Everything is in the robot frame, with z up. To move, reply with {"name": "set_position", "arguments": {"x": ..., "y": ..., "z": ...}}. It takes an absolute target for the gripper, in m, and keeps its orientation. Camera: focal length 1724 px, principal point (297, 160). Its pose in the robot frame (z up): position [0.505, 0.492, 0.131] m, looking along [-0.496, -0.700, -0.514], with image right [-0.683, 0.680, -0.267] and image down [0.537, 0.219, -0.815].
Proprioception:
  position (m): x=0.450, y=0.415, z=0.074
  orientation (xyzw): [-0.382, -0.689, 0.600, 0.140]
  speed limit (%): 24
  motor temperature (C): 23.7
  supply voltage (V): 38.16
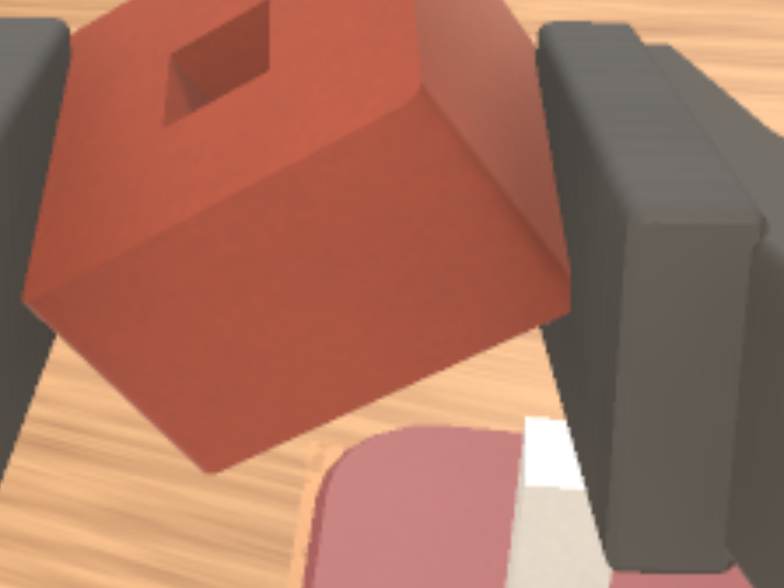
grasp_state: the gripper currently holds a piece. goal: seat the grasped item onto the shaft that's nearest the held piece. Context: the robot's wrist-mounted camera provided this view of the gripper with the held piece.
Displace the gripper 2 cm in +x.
{"name": "set_position", "arguments": {"x": 0.470, "y": 0.415, "z": 0.074}}
